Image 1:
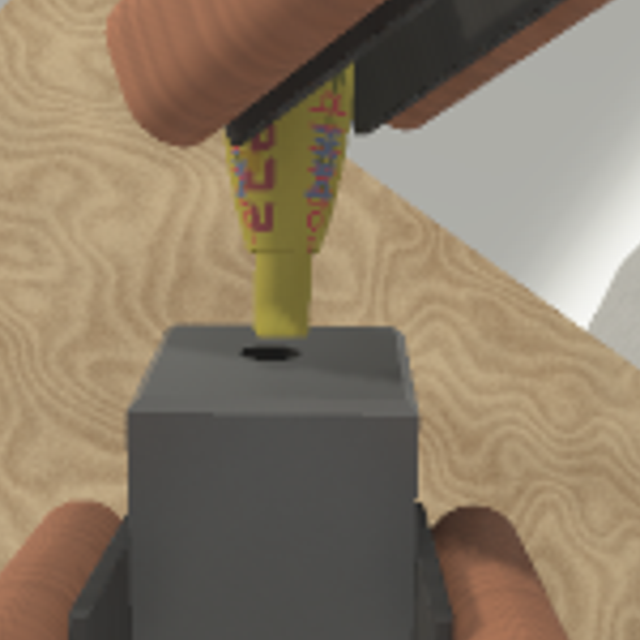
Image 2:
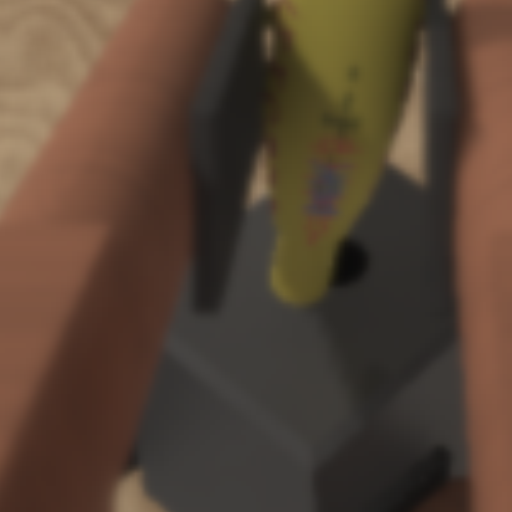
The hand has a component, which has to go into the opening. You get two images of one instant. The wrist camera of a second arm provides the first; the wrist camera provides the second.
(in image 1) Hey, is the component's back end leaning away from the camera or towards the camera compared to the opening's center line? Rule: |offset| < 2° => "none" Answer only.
Away

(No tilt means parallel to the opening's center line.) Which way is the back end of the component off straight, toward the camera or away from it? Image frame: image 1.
Away from the camera, by 14°.

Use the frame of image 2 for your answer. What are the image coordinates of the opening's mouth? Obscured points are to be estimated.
[338, 260]

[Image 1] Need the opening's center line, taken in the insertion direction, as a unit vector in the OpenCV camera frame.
[-0.02, 0.95, 0.30]

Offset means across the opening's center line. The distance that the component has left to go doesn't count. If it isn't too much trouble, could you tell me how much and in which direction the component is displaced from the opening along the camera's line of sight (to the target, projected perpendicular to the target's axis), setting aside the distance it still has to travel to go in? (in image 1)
7.1 mm toward the camera

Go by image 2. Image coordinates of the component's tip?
[297, 287]

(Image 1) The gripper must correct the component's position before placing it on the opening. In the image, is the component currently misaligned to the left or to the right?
To the right

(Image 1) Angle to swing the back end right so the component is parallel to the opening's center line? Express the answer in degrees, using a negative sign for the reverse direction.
-1

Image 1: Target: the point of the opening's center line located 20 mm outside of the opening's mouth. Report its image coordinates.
[271, 160]

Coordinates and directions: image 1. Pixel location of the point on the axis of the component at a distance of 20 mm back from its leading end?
[286, 134]

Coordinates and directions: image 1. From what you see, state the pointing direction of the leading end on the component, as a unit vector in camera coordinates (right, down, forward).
[-0.02, 1.00, 0.06]

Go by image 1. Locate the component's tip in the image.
[281, 337]

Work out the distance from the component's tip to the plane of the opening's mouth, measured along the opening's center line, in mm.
3.4 mm

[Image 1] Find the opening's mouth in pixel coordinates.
[270, 353]

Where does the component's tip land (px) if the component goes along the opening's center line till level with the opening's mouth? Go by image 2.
[298, 309]

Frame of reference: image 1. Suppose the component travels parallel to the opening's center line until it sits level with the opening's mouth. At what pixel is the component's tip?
[281, 370]

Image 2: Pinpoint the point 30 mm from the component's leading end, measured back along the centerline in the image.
[347, 35]

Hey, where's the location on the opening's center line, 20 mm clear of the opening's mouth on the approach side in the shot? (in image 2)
[335, 123]

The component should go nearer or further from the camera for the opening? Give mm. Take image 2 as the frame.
Further, 5.9 mm.

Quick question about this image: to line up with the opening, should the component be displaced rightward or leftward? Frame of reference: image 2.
It should be displaced rightward.

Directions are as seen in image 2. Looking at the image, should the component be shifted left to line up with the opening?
No
